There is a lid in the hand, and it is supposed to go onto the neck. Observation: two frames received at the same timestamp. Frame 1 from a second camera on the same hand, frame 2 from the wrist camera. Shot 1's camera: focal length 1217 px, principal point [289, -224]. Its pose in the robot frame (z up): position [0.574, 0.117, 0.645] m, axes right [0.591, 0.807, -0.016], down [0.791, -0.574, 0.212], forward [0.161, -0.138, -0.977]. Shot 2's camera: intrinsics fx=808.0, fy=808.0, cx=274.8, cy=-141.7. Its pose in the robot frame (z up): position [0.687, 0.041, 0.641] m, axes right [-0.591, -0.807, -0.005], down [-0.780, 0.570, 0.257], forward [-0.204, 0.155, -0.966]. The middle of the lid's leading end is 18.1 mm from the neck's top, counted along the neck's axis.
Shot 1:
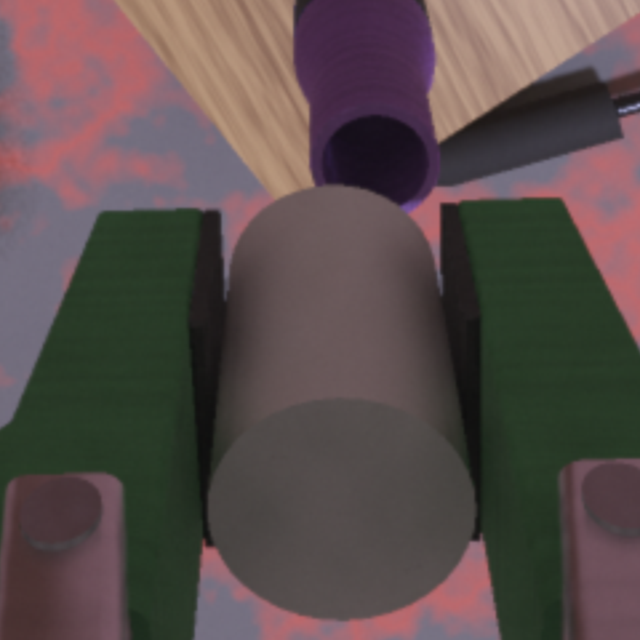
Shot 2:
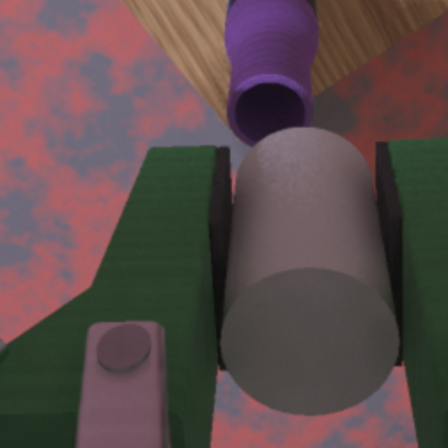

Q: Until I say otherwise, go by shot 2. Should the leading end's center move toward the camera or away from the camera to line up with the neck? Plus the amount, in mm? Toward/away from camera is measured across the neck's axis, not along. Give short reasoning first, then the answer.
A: Shot 2: leading end at [303, 187], neck at [269, 113]
Shot 1: leading end at [332, 275], neck at [375, 164]
Let g be the gap along the axis, d the offset away from shot 2's camera, and s the offset to the right in shot 2
s ≈ 4.7 mm
In shot 2 it looks 9.2 mm out along the axis: 0.54 g + 0.84 d - 0.03 s = 9.2
In shot 1 it looks 9.0 mm out along the axis: 0.5 g - 0.86 d - 0.08 s = 9.0
Solving: g = 18.0 mm, d = -0.4 mm
Answer: Away, 0.4 mm
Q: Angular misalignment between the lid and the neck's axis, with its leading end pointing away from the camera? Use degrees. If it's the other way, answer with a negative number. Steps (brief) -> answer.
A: If it were straight, the lid would be seen about 37° from end-on
It's seen about 36° from end-on
Its tail end leans 37 - 36 = 1° toward the camera, so its leading end points away from the camera
Answer: +1
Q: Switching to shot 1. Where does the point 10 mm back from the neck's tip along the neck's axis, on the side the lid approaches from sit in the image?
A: [380, 219]
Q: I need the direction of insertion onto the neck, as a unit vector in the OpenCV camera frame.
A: [0.02, -0.21, 0.98]
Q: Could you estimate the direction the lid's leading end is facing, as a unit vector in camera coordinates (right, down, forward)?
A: [0.01, -0.23, 0.97]
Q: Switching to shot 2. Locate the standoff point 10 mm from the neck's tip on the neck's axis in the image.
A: [269, 153]
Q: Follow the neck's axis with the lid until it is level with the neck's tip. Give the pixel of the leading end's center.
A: [300, 111]
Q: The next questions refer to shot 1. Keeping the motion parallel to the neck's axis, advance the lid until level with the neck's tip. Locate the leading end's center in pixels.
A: [329, 168]
